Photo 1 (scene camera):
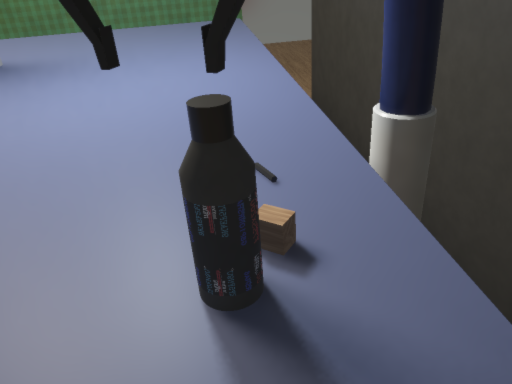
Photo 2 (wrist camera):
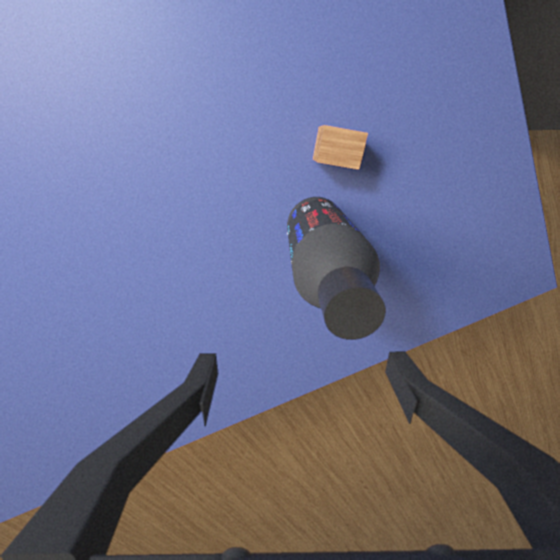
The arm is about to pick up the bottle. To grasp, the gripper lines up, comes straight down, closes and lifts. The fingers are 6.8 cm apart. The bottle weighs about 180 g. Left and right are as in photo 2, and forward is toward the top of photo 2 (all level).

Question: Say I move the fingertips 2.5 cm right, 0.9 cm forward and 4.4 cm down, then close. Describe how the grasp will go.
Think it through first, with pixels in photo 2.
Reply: Open fingertips: (279, 291) and (409, 290)
Their height above the table: 13.0 cm
Way in: clear.
The fingers overlap it by 2.3 cm from their tips.
Width at the pads: 2.7 cm
Once gripped, the pads press on it head-on.
Weight: about 180 g
Center of mass: (325, 249), 0.1 cm horizontally from the middle of where it's gripped
The pads can hold that.
Answer: It's held firmly, and lifts cleanly.
